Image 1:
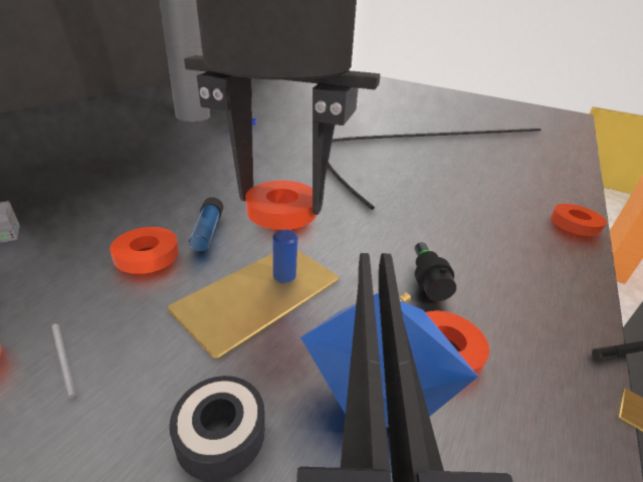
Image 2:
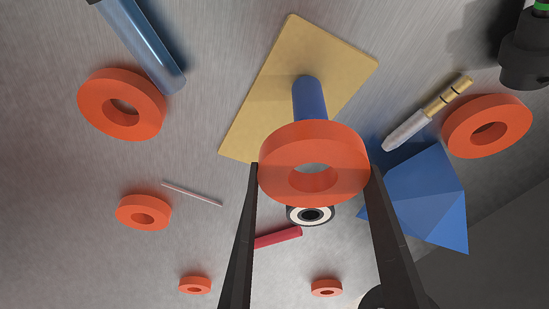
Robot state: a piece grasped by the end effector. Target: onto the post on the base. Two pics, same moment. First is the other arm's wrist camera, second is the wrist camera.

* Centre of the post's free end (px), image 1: (285, 235)
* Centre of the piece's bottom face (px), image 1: (282, 210)
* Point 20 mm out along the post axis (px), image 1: (286, 210)
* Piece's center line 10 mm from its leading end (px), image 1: (282, 197)
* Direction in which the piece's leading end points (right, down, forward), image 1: [-0.04, 0.83, 0.56]
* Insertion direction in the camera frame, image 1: [-0.07, 0.83, 0.56]
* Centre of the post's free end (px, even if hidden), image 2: (312, 130)
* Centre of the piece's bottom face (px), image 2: (311, 158)
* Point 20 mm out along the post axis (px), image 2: (316, 160)
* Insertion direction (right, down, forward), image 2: [0.00, -0.73, 0.68]
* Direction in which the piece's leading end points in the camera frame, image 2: [0.03, -0.74, 0.67]
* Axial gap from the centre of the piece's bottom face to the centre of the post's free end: 19 mm
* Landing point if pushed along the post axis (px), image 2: (307, 130)
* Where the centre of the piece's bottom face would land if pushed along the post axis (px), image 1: (282, 234)
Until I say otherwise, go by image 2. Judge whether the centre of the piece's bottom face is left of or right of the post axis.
Left
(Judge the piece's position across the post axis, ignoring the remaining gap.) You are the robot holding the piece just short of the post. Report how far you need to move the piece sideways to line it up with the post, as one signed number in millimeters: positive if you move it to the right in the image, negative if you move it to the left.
+2 mm
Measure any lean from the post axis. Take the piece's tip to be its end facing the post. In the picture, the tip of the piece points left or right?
right
